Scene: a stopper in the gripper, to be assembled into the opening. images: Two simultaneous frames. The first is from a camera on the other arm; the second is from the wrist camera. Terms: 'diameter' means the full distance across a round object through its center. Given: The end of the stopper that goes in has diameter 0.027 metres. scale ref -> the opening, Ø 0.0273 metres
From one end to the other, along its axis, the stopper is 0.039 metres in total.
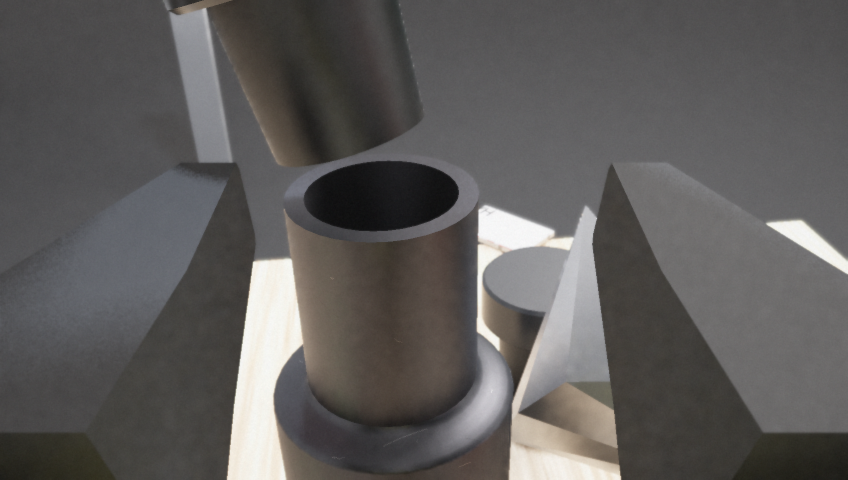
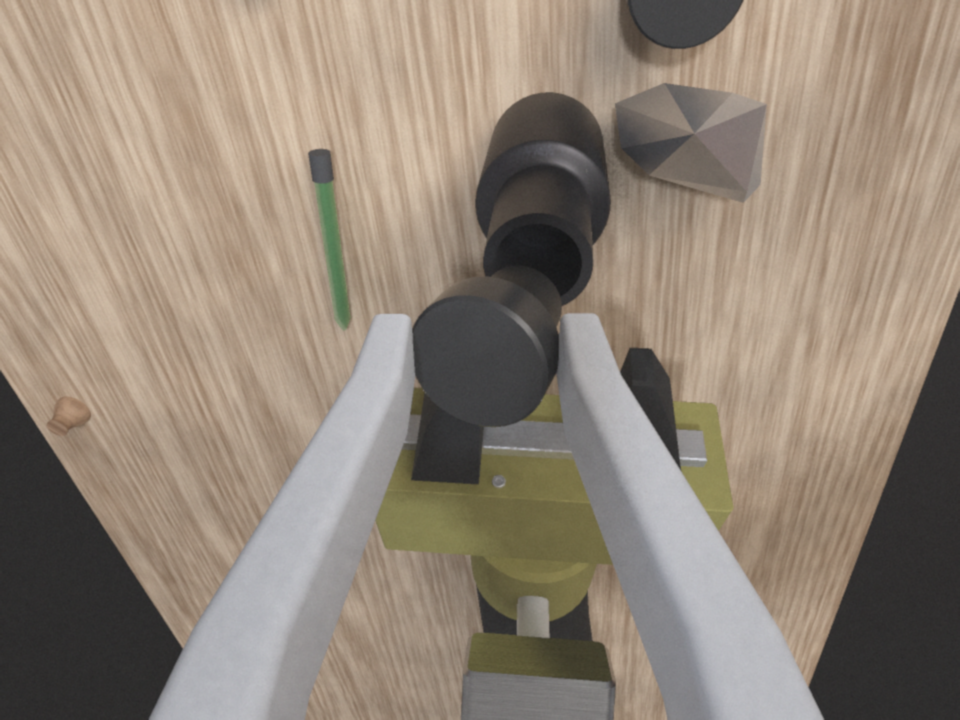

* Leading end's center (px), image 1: [350, 135]
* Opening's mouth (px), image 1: [381, 192]
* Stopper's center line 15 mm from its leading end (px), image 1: [318, 42]
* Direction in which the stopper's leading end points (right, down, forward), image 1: [0.28, 0.88, 0.39]
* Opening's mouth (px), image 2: [537, 264]
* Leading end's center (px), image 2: [521, 304]
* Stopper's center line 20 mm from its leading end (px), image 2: [499, 333]
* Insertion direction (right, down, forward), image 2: [0.11, -0.59, 0.80]
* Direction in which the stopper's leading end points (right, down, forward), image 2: [0.35, -0.47, 0.81]
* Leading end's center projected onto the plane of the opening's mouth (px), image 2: [524, 281]
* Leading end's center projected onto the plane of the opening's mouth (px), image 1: [356, 210]

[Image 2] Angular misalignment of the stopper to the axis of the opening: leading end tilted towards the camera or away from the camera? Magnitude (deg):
6.0° away

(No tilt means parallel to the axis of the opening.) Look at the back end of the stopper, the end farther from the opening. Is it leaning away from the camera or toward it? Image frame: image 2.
Toward it

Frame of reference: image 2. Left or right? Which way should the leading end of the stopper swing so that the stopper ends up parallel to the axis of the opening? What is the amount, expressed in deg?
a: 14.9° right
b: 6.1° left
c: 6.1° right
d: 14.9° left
d

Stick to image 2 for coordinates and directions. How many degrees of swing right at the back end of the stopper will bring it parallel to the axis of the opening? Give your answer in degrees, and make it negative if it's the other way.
14.9

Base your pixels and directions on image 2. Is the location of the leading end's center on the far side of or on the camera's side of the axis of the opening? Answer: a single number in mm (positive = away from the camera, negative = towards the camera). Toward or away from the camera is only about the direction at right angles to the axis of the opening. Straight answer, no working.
7
